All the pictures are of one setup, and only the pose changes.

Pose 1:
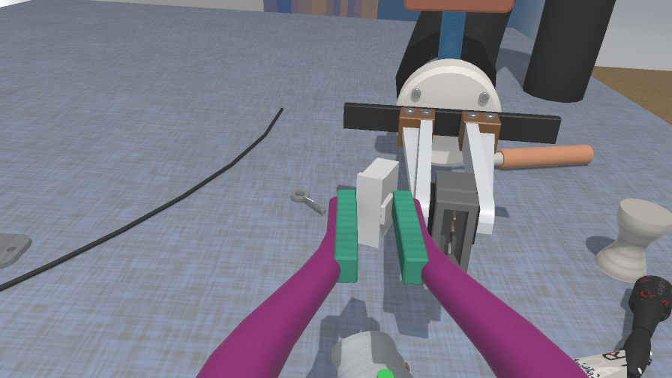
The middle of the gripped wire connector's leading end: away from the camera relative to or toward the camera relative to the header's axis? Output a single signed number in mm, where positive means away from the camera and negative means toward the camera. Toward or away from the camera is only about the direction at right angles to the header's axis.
-16.1
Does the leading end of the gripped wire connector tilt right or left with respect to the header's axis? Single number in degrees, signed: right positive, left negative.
13
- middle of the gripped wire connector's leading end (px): (386, 189)
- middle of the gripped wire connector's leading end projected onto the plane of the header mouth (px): (386, 188)
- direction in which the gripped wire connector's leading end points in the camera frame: [0.42, -0.41, 0.81]

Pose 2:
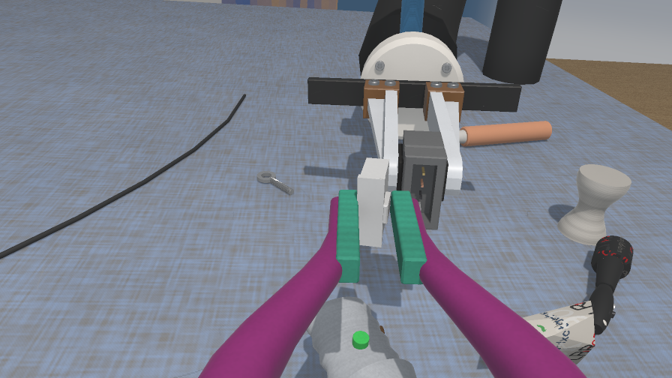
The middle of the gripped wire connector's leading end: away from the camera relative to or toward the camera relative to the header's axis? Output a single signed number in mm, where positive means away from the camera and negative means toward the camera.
-4.5
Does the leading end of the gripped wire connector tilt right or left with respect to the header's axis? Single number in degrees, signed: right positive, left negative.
5
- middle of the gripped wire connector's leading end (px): (376, 188)
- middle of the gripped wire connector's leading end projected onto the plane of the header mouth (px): (377, 182)
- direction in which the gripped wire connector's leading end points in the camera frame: [0.20, -0.46, 0.87]
